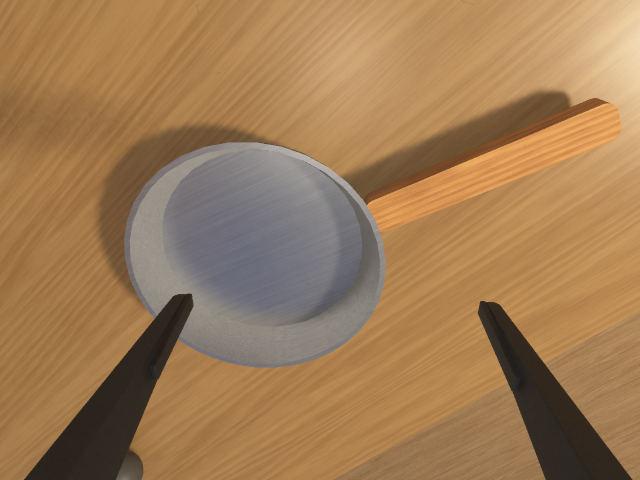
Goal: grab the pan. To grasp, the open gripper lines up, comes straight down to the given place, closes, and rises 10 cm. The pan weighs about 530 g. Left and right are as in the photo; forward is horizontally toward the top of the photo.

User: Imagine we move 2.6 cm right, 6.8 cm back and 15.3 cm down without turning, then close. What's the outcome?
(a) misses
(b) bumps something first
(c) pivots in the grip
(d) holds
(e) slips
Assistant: c
